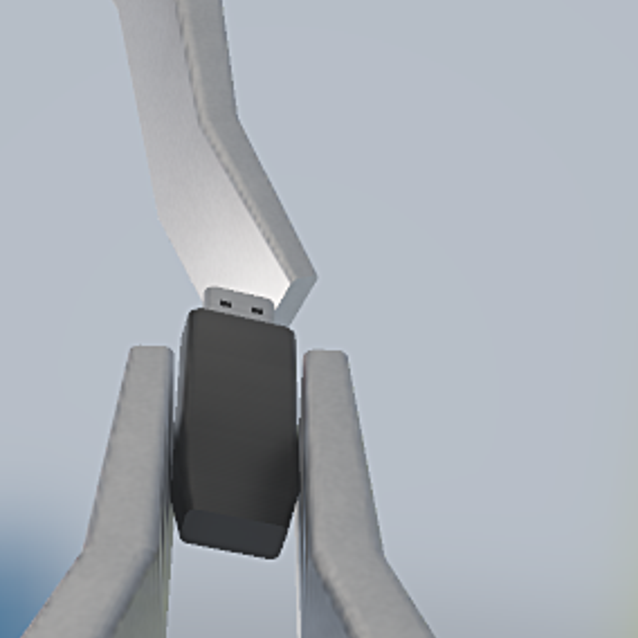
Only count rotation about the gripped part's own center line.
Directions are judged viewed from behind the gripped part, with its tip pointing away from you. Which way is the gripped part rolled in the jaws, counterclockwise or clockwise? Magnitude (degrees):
Clockwise, 13°
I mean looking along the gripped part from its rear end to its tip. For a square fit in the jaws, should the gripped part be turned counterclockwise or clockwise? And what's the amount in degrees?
Counterclockwise, 13°
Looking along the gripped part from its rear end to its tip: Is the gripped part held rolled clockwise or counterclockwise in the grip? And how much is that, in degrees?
Clockwise, 13°
